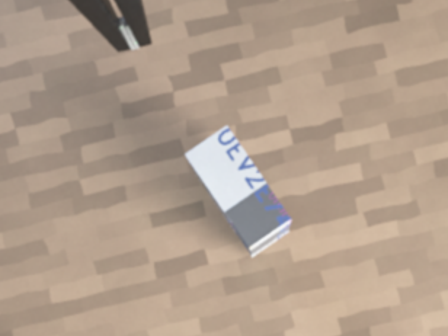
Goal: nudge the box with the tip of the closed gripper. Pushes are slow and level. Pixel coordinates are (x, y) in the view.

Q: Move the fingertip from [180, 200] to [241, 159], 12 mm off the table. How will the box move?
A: It slides, and turns clockwise by about 55° (seen from above).

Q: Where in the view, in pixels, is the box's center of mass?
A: [240, 195]

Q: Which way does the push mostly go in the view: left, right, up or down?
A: right
